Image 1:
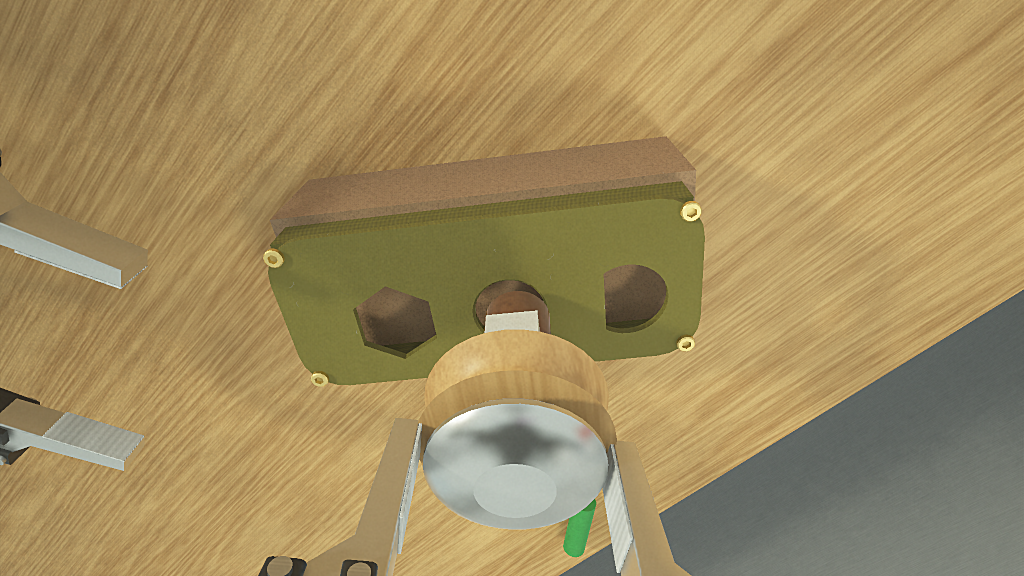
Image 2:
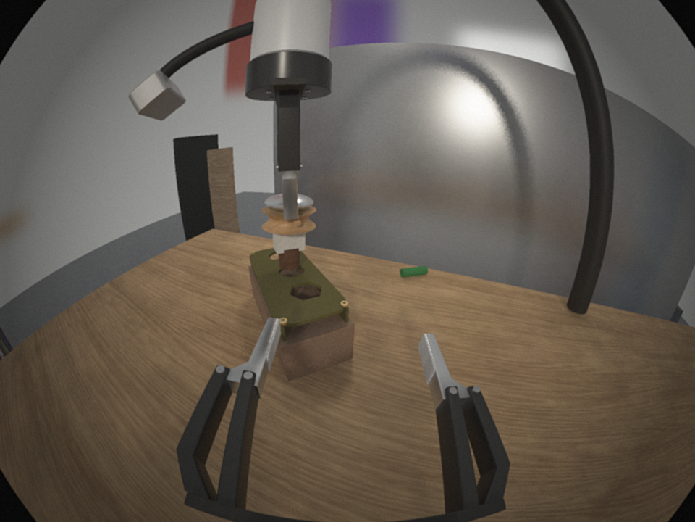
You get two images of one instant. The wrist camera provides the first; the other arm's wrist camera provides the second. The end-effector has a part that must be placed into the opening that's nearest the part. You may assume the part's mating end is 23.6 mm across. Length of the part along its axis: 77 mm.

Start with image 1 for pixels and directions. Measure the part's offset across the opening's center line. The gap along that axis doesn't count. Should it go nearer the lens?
No
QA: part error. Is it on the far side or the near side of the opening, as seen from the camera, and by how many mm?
Near side, 1.6 mm
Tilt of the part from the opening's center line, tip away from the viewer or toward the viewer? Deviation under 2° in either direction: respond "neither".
toward
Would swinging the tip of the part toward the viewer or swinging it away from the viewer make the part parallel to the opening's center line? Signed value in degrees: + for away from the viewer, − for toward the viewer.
2.6
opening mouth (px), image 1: (510, 312)
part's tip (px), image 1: (517, 316)
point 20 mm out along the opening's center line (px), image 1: (509, 342)
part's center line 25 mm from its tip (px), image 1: (517, 359)
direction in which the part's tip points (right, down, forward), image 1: [0.02, -0.54, 0.84]
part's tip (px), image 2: (289, 265)
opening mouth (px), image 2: (291, 270)
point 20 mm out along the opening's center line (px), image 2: (290, 253)
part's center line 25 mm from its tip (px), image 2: (289, 243)
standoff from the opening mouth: 5.2 mm
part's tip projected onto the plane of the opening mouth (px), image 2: (289, 269)
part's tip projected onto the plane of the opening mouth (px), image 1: (517, 308)
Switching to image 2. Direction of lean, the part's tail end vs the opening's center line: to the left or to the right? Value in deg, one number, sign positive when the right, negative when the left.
2.7
